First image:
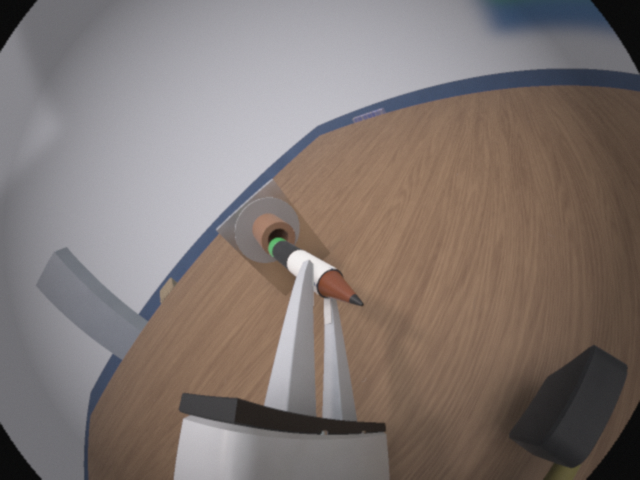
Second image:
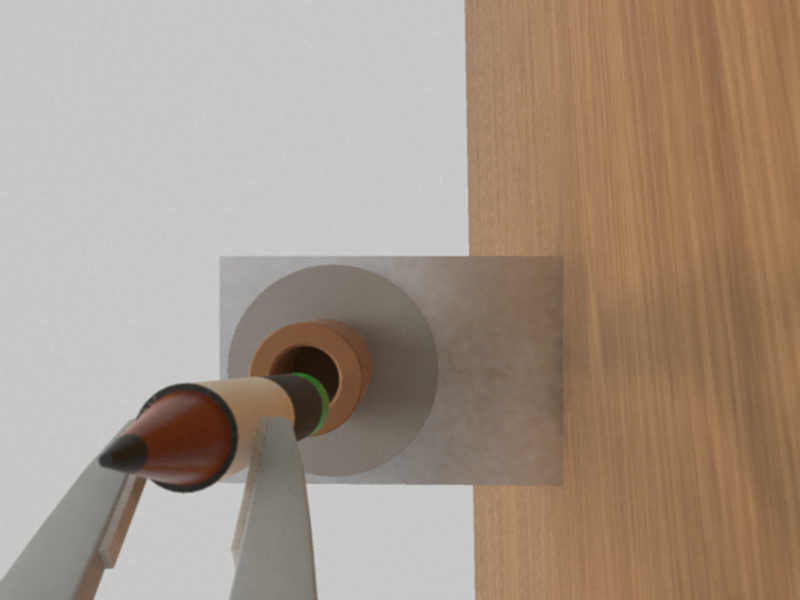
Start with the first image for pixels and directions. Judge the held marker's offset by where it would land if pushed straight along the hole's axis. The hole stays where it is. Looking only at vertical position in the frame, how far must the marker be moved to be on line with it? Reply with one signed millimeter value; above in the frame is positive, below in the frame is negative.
+3.2 mm
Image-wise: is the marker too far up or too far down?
Too far down
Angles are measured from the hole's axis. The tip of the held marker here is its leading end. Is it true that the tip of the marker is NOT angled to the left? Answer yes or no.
no
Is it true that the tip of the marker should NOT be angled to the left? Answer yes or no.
yes
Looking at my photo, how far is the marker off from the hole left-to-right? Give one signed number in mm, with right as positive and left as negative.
-4.6 mm
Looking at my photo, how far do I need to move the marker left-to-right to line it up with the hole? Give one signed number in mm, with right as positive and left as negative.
+4.6 mm
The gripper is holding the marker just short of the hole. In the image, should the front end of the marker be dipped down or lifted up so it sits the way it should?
up
